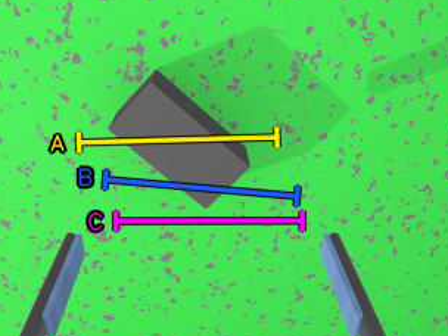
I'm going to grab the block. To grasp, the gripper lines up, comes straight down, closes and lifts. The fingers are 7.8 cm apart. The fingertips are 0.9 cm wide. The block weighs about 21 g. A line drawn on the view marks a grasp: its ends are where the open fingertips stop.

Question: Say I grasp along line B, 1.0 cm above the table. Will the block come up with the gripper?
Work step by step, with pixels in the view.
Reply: Open fingertips: (105, 179) and (297, 196)
Way in: clear.
The fingers overlap it by 1.0 cm from their tips.
They only catch its edge, so the first finger pushes it aside.
Answer: No.
